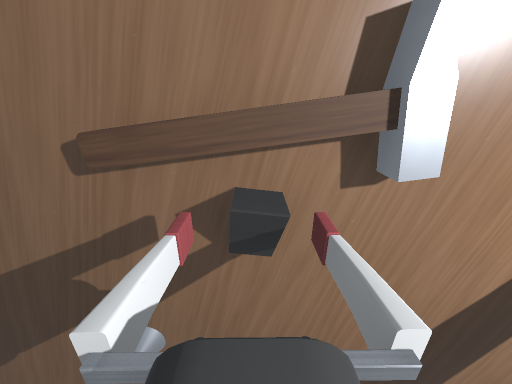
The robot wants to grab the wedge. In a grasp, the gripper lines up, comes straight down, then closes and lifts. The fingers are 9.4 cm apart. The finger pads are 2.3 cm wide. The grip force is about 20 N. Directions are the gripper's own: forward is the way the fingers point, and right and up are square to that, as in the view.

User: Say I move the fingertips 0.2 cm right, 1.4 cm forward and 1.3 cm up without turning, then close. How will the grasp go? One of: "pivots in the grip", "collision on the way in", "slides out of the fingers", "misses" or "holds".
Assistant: holds

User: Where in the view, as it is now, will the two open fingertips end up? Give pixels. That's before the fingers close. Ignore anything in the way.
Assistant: (198, 204) and (312, 203)

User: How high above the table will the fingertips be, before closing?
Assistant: 2.0 cm

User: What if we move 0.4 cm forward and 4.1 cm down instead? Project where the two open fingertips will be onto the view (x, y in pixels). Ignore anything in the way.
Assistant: (198, 265) and (306, 265)

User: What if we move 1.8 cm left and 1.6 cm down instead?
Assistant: (171, 244) and (288, 243)
